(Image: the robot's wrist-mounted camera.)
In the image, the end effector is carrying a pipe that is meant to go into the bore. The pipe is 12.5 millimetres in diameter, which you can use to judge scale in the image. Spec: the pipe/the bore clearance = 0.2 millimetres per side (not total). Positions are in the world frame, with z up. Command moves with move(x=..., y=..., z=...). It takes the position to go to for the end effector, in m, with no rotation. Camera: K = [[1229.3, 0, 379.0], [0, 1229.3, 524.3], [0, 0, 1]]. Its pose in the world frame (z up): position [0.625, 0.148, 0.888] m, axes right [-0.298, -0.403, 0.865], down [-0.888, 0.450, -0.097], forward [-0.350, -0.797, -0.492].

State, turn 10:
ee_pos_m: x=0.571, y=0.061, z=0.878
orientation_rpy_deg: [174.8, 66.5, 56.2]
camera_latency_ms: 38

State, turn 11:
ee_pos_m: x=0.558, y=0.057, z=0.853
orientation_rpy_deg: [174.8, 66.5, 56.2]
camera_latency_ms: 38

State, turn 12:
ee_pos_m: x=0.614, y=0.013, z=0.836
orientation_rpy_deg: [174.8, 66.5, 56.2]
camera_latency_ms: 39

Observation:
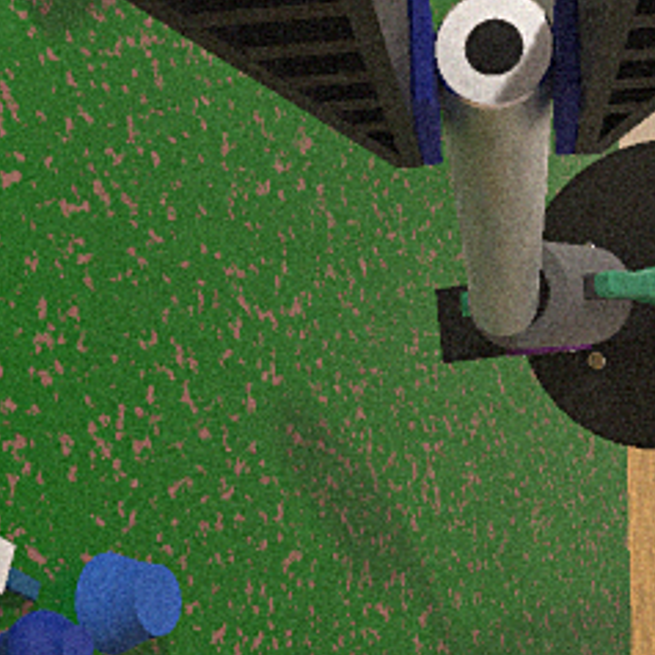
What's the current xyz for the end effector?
x=0.614, y=0.013, z=0.836
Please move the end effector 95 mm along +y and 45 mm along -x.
move(x=0.569, y=0.108, z=0.836)
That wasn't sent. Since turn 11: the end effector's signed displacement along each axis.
x=0.056, y=-0.044, z=-0.017
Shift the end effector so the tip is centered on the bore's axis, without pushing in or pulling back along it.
move(x=0.616, y=0.012, z=0.836)
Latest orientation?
[174.8, 66.5, 56.2]
